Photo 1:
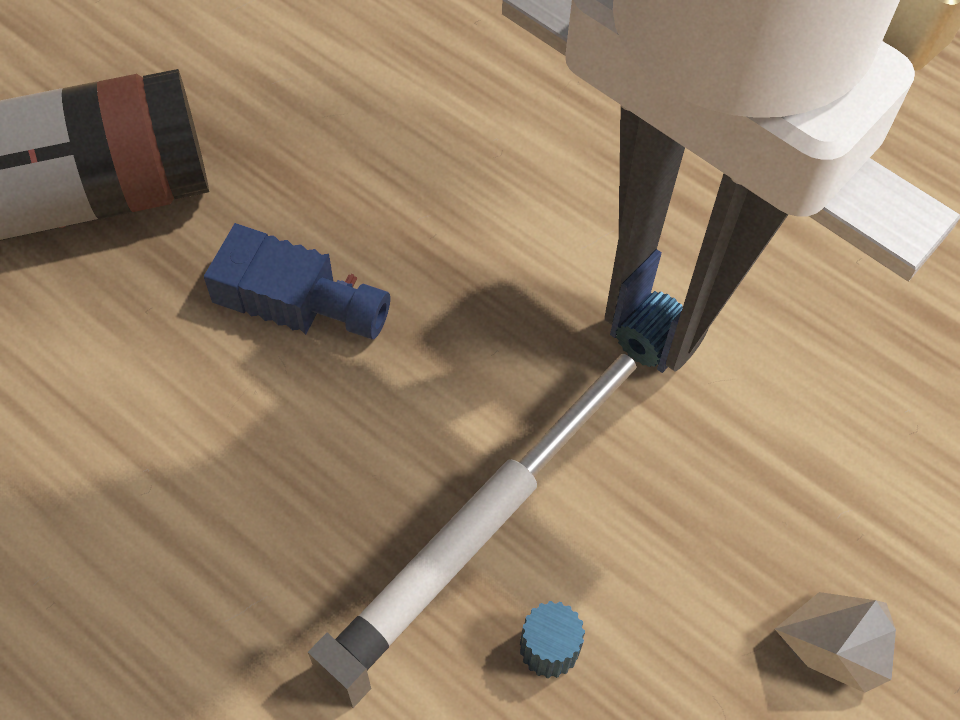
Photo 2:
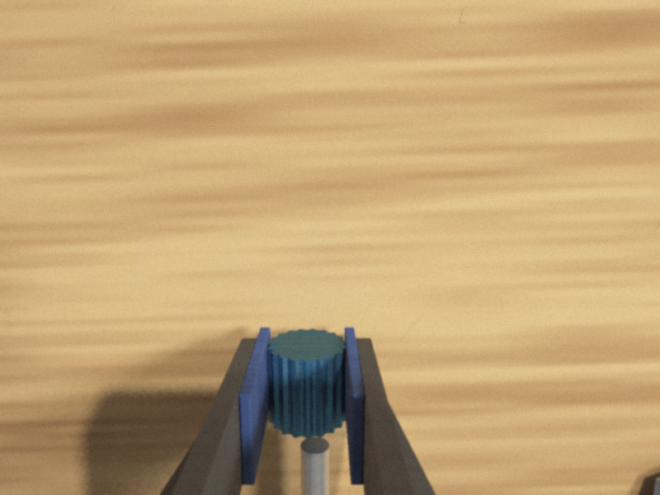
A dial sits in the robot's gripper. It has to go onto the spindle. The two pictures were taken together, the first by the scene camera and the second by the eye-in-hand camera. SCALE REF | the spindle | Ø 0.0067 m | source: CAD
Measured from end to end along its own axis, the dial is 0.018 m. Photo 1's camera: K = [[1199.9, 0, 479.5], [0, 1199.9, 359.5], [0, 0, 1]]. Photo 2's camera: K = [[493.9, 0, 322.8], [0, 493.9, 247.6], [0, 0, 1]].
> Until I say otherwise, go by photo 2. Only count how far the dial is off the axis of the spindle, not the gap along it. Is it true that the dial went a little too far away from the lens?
Yes
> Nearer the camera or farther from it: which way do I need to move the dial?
Nearer the camera.
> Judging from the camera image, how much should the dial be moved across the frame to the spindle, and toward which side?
2 mm toward the right
